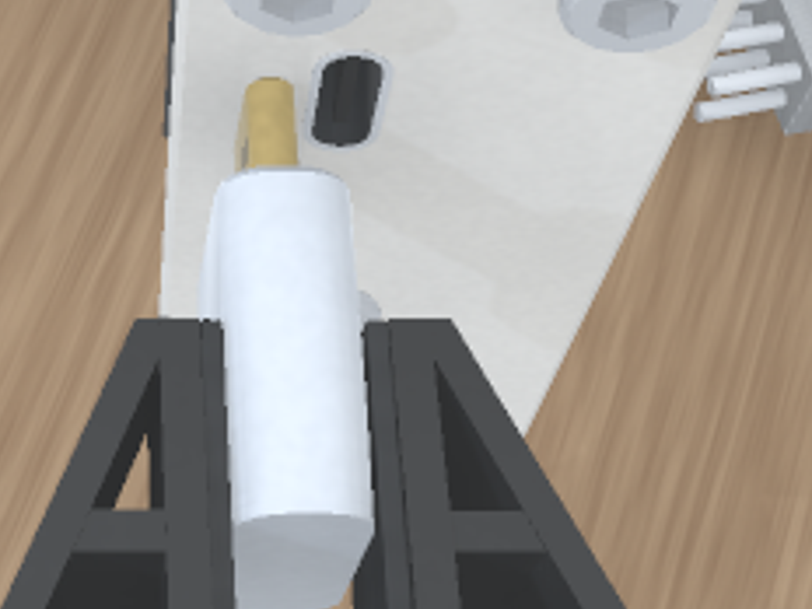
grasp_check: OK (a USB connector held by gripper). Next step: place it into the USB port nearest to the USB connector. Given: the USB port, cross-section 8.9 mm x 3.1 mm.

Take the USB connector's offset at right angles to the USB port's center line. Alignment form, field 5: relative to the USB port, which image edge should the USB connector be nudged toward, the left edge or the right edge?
Right edge
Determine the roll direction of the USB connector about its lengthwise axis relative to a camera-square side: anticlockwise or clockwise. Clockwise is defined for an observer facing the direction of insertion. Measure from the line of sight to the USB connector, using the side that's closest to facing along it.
clockwise
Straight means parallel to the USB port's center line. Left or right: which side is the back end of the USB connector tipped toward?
Right
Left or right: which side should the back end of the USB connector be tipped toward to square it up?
Left
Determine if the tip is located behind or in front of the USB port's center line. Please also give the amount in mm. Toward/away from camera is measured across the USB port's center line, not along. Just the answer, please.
behind, 1 mm
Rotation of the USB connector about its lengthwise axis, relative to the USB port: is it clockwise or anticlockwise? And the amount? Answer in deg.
clockwise, 2 deg
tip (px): (262, 116)
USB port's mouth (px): (346, 102)
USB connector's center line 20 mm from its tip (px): (283, 474)
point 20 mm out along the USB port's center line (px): (342, 463)
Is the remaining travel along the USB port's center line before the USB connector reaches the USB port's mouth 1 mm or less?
yes
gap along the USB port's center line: 0 mm
